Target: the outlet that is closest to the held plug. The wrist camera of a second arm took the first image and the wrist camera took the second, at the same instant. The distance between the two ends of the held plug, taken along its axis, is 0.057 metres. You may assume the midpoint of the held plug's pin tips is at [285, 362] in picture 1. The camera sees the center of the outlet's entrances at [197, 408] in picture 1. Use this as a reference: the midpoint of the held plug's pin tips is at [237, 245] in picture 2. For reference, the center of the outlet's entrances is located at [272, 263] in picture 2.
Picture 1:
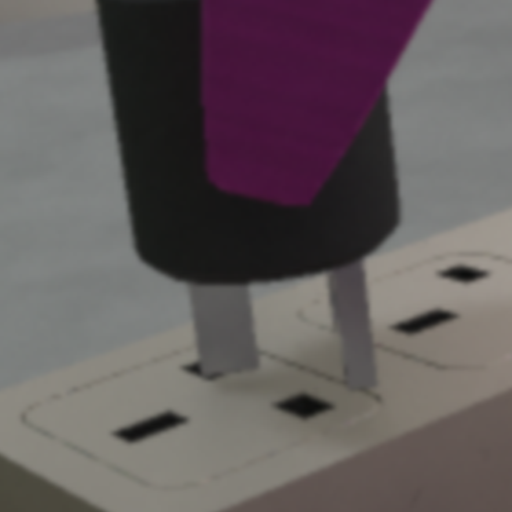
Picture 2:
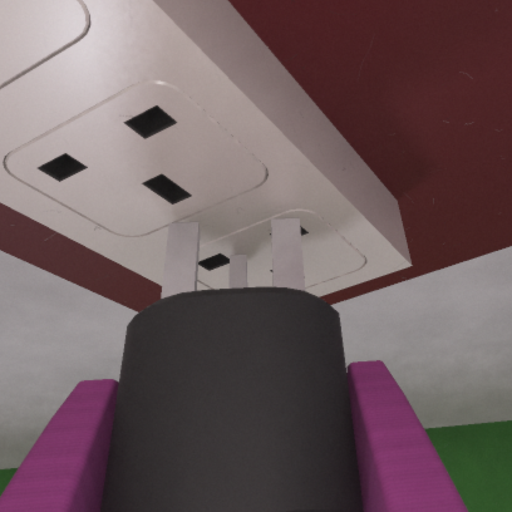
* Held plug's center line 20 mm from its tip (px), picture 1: [266, 223]
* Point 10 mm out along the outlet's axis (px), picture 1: [187, 338]
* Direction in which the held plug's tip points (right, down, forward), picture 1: [0.12, 0.94, 0.33]
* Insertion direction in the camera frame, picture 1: [0.12, 0.94, 0.33]
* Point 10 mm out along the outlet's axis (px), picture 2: [273, 300]
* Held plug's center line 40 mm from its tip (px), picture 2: [235, 434]
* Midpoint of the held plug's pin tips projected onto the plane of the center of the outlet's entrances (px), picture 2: [237, 239]
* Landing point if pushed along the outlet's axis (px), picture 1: [286, 374]

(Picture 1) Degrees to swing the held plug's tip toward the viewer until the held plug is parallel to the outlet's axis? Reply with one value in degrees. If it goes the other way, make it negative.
0.0

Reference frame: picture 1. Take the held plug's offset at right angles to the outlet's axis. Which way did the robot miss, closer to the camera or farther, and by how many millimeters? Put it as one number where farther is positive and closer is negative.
+8.0 mm

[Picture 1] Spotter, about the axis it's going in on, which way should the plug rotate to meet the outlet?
Counterclockwise
